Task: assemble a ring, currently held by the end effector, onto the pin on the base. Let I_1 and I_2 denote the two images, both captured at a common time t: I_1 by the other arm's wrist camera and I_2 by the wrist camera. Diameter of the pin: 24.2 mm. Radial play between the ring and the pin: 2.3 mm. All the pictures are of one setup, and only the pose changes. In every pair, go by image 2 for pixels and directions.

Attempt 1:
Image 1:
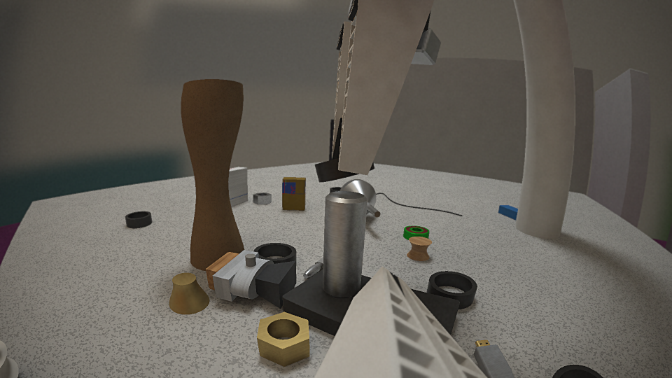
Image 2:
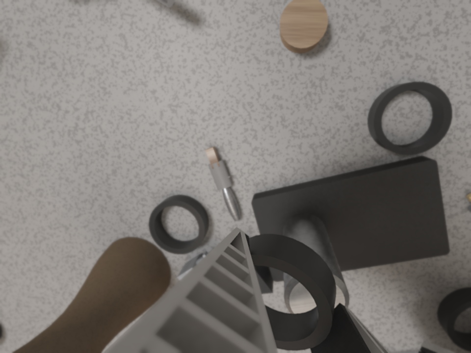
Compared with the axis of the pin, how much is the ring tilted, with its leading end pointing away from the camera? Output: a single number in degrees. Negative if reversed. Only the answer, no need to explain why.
-7
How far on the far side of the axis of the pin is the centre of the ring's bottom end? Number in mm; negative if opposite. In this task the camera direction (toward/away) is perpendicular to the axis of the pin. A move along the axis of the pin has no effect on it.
-15.2
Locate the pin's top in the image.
(316, 301)
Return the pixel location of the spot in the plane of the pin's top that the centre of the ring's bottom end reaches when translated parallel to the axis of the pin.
(280, 266)
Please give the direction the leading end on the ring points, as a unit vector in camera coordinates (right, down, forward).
[0.40, -0.37, 0.84]

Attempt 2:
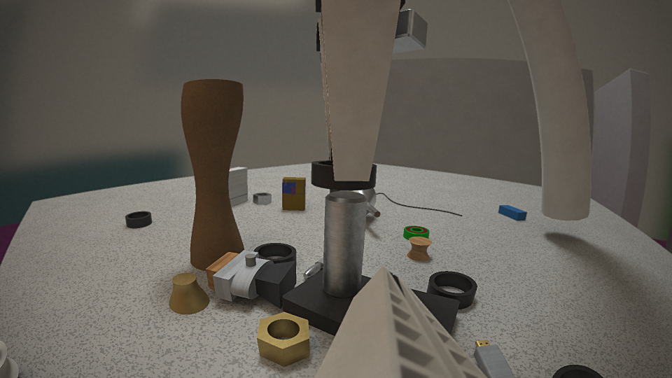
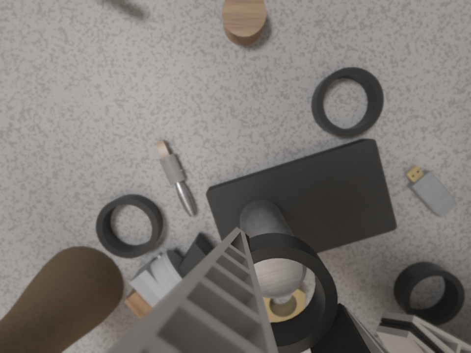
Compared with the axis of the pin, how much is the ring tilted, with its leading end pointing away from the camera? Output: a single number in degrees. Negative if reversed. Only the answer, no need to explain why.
0
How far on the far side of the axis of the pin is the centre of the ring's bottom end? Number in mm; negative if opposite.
1.3
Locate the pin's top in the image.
(274, 270)
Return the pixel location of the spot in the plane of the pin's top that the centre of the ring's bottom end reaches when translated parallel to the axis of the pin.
(270, 275)
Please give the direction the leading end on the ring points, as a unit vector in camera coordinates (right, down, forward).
[0.01, -0.15, 0.99]

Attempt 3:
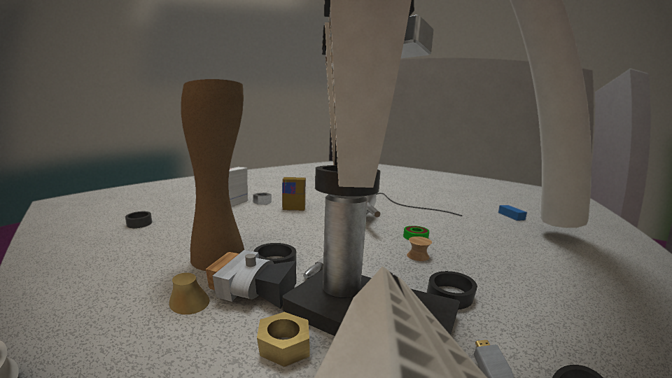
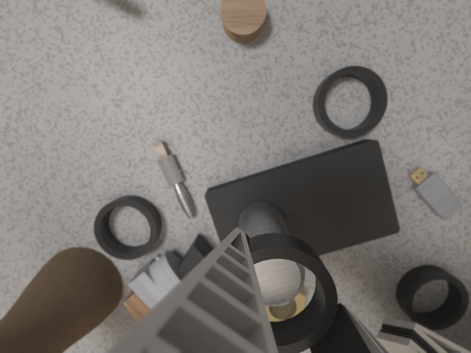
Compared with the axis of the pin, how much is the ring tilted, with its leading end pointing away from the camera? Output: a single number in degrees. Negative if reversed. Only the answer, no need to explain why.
0
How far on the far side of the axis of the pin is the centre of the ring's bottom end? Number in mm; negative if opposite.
0.0
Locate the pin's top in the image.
(272, 278)
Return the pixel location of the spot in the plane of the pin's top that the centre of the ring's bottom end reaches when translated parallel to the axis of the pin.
(272, 278)
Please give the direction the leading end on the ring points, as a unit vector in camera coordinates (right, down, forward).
[0.02, -0.17, 0.99]

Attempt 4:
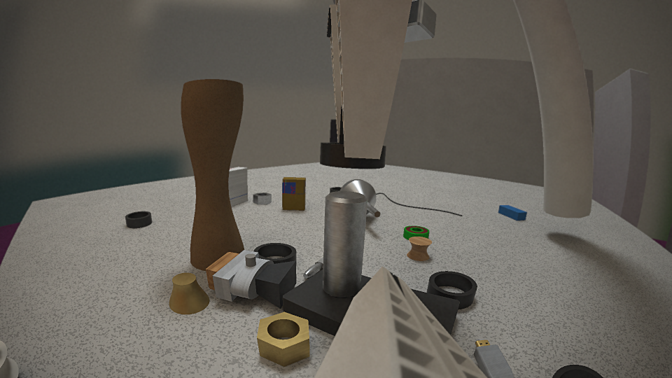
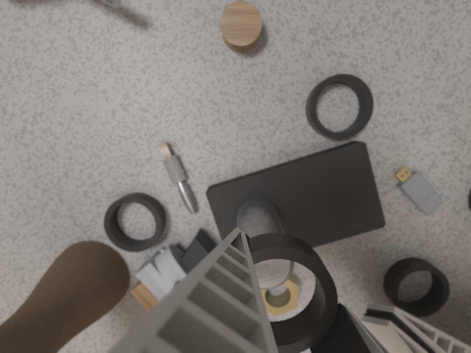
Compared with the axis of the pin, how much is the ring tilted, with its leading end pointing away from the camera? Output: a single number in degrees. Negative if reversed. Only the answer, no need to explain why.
0
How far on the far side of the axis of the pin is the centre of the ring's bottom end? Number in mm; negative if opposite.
-1.6
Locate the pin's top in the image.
(265, 264)
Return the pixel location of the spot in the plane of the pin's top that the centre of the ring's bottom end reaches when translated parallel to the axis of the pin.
(268, 260)
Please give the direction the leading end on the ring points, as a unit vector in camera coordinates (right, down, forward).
[0.02, -0.17, 0.99]

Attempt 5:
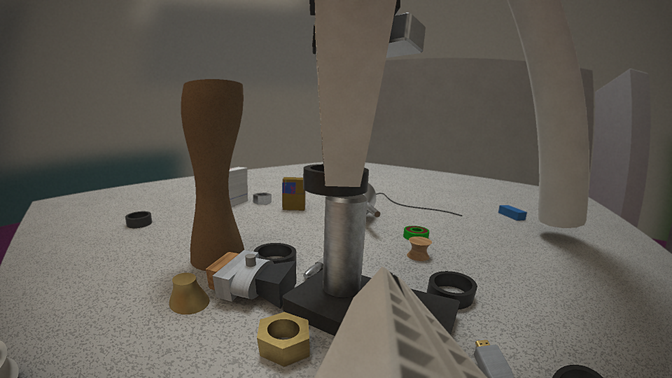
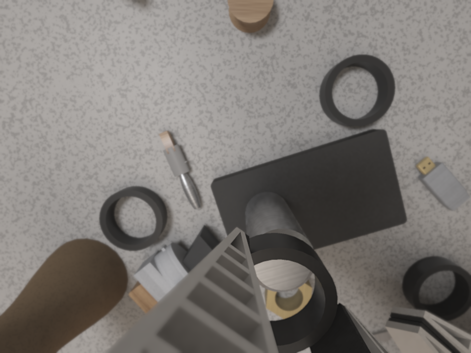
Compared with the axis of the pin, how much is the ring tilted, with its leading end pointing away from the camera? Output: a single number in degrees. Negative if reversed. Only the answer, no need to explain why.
-1
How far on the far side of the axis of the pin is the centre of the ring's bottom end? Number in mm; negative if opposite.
4.3
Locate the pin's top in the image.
(282, 263)
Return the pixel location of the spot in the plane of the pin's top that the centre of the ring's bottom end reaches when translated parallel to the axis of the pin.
(271, 277)
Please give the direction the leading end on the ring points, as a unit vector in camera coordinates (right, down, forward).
[0.00, -0.19, 0.98]

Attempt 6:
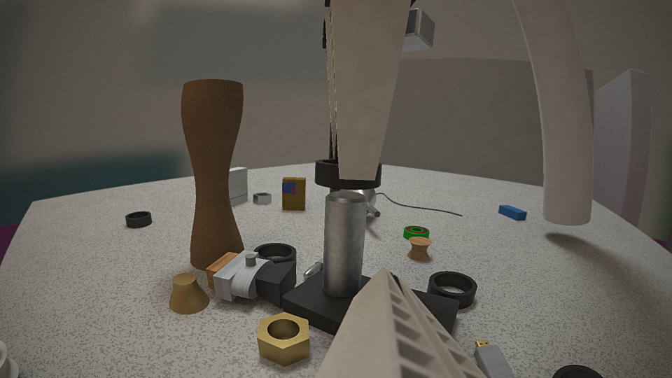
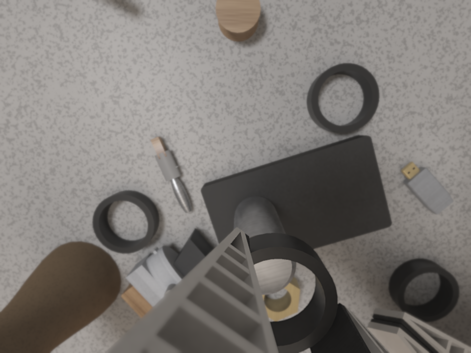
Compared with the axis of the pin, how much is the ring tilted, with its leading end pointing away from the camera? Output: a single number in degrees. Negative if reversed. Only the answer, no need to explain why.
0
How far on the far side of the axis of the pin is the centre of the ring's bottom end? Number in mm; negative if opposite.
2.4
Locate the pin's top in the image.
(264, 267)
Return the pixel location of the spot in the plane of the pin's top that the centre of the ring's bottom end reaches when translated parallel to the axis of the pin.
(270, 272)
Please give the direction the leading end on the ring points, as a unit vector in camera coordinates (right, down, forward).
[0.02, -0.17, 0.99]
